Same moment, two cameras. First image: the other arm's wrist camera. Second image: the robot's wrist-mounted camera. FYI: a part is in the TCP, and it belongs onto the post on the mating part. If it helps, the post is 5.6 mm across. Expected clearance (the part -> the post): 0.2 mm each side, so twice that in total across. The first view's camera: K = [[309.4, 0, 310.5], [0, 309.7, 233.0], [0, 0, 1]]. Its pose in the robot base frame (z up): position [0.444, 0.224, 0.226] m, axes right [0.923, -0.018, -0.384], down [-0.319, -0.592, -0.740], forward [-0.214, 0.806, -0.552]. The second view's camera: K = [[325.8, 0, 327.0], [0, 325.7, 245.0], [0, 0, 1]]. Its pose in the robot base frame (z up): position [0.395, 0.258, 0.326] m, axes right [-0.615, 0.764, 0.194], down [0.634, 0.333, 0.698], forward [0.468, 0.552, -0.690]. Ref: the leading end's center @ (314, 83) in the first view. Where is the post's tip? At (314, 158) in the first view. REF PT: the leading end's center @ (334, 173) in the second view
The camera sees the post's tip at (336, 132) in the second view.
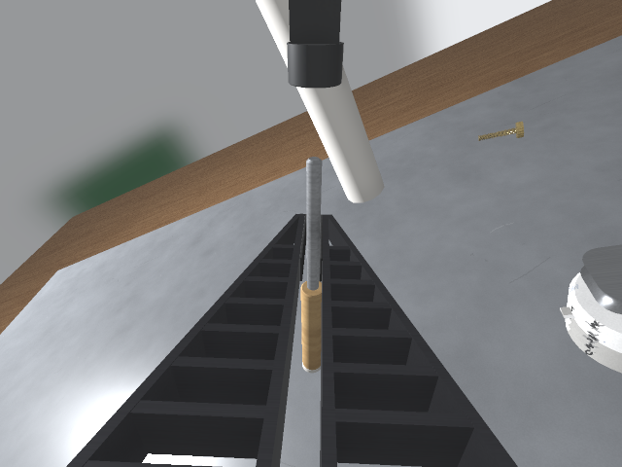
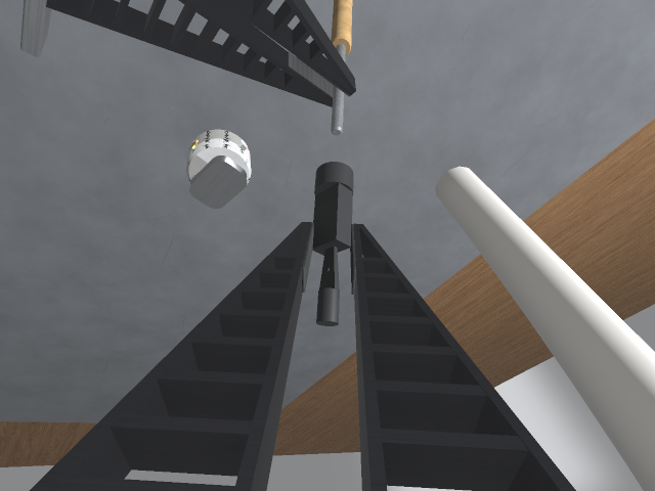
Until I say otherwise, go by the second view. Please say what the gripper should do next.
It's lined up and straight, so slide it straight on.
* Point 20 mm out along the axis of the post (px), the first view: (314, 98)
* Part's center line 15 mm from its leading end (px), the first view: (315, 24)
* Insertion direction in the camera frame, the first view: [0.00, 0.81, 0.58]
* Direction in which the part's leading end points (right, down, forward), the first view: [0.00, 0.81, 0.58]
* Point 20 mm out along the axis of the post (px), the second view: (335, 165)
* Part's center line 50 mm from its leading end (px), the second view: (329, 281)
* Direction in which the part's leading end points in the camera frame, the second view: [0.05, -0.89, 0.45]
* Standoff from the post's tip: 24.4 mm
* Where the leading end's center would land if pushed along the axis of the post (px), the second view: (336, 132)
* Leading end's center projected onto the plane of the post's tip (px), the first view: (314, 158)
